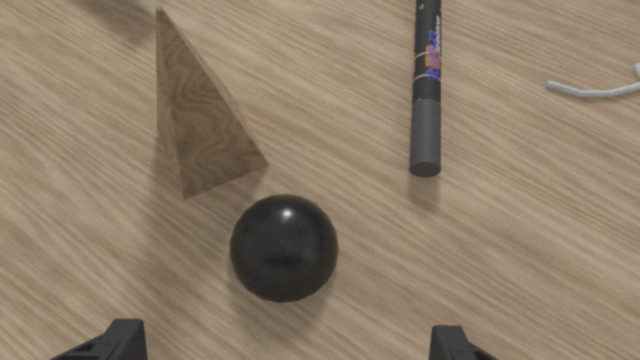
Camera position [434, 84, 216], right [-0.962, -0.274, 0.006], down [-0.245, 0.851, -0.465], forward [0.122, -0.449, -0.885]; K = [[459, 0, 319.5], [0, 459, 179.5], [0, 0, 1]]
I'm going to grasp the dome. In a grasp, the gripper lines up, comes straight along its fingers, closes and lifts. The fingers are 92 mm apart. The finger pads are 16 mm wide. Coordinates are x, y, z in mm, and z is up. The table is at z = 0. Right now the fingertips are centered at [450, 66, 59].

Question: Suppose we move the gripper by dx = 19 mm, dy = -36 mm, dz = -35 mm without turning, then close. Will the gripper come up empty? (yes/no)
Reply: yes
